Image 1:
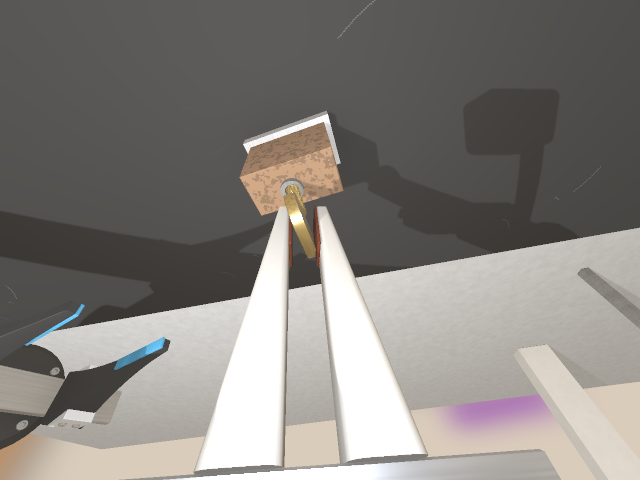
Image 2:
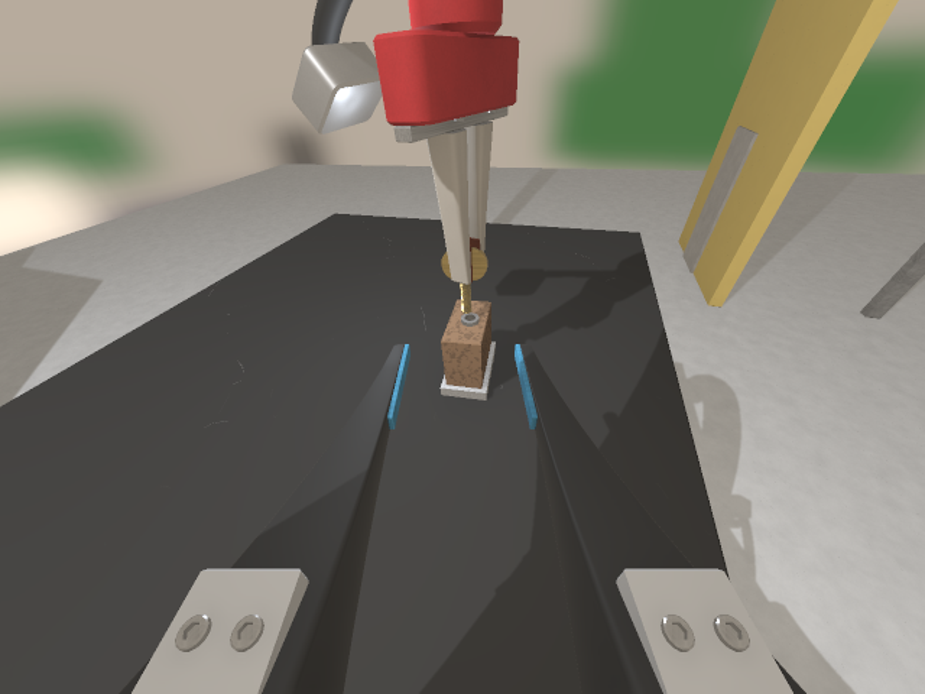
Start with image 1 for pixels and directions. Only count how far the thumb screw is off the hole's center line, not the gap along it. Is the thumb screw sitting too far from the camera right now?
No
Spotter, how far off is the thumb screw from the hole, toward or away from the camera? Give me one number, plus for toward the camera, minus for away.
+3.0 mm
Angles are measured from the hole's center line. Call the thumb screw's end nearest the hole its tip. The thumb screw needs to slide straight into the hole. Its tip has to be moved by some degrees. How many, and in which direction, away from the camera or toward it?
5 degrees, toward the camera.
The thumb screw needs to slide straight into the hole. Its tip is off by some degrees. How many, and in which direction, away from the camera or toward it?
5 degrees, away from the camera.
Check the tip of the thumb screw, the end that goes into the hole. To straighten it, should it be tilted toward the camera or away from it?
Toward the camera
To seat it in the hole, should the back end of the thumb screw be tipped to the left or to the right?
left
